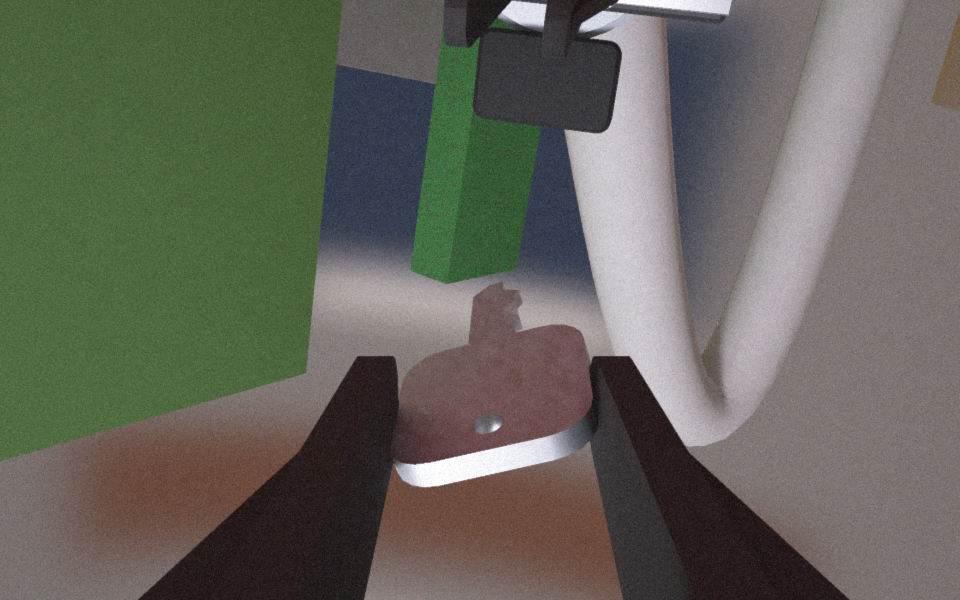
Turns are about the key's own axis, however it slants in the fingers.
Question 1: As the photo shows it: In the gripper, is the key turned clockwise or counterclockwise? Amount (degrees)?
Counterclockwise, 17°
